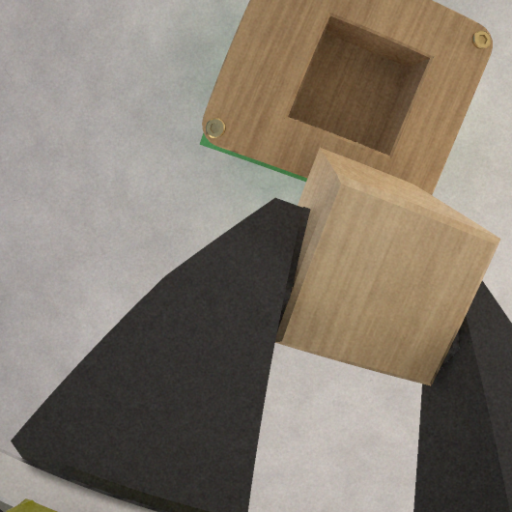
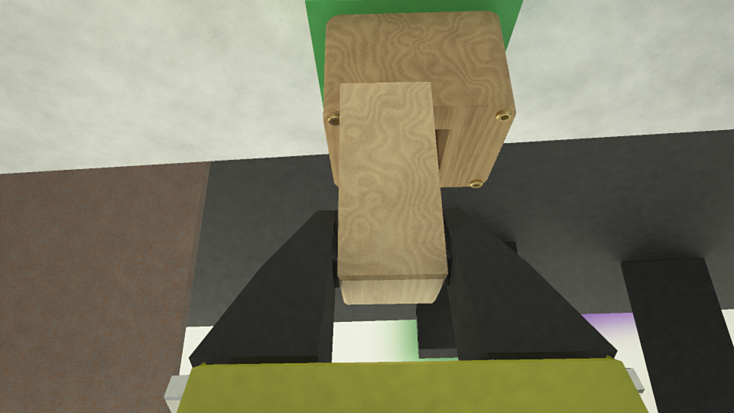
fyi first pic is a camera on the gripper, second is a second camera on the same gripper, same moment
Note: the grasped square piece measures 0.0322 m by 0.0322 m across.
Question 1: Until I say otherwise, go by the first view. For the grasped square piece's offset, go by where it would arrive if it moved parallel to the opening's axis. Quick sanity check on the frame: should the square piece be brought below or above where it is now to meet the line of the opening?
Above

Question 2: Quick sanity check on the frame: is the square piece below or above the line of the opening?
Below

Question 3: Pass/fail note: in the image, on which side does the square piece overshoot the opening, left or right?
Left

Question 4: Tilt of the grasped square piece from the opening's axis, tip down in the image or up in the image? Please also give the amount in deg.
0°
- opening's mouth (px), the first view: [360, 85]
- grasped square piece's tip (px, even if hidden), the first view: [348, 212]
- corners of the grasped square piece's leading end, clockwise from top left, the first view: [321, 152], [407, 185], [373, 268], [288, 239]
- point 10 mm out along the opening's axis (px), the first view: [364, 83]
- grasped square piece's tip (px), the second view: [384, 108]
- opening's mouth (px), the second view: [406, 152]
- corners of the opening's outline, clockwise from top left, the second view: [368, 132], [450, 130], [440, 170], [369, 172]
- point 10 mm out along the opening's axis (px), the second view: [407, 171]
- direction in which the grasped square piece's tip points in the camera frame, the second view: [-0.01, -0.91, 0.42]
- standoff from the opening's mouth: 4 mm
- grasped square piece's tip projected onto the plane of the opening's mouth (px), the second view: [384, 100]
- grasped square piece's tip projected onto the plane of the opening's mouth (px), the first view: [347, 209]
